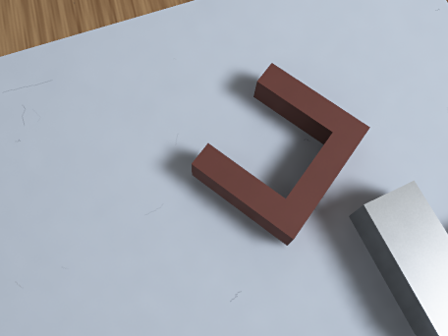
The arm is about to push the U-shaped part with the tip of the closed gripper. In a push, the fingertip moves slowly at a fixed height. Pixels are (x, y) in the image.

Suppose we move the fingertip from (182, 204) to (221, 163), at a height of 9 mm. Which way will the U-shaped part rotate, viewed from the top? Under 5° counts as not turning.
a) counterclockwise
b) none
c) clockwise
c
